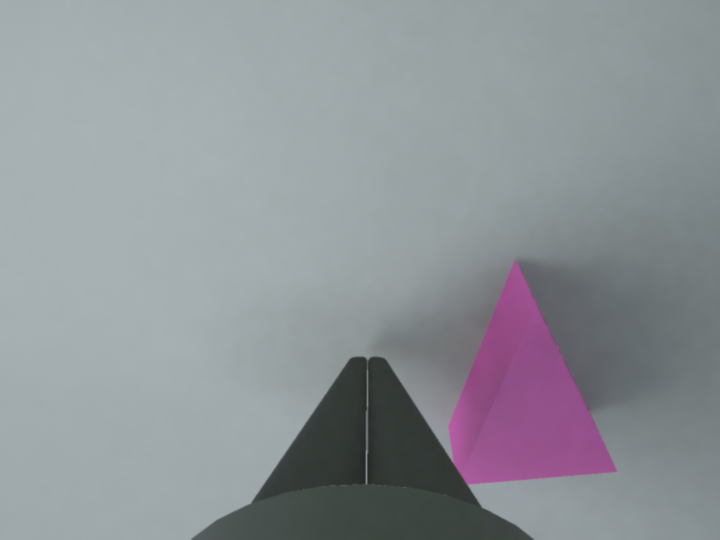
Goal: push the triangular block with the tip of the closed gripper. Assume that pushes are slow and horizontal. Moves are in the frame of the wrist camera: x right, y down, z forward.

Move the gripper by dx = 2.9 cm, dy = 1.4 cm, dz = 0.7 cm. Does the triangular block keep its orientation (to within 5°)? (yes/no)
no

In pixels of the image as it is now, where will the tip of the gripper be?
(489, 415)

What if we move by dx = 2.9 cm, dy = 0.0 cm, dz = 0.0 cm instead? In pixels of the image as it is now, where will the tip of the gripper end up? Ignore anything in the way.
(495, 362)
